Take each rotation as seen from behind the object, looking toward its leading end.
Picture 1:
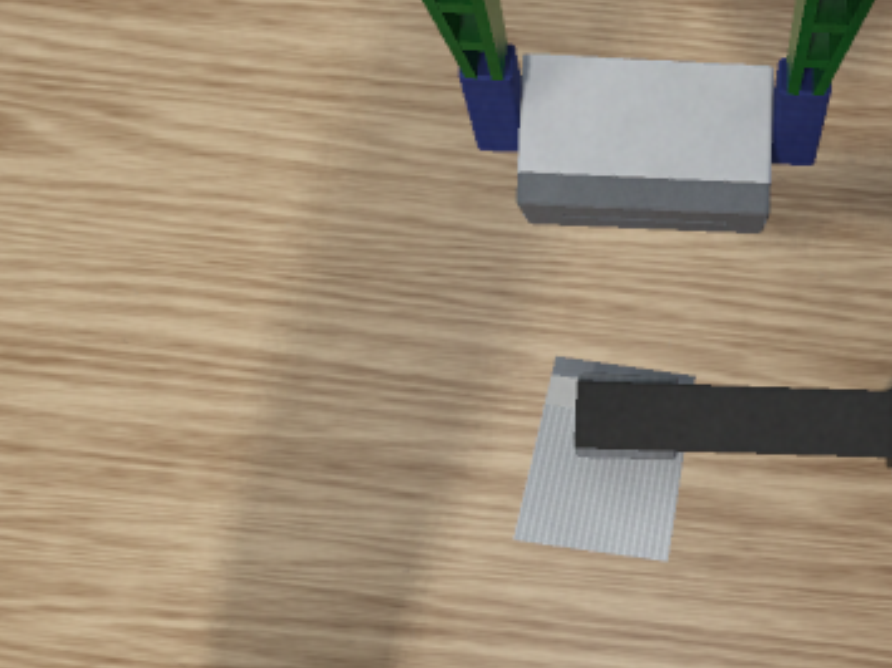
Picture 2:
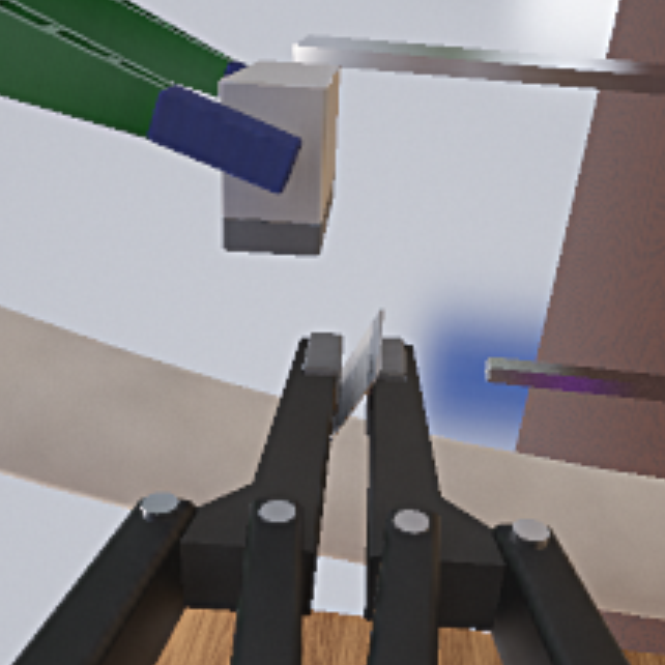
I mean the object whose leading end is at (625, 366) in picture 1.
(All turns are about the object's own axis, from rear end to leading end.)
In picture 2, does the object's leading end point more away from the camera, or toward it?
Toward
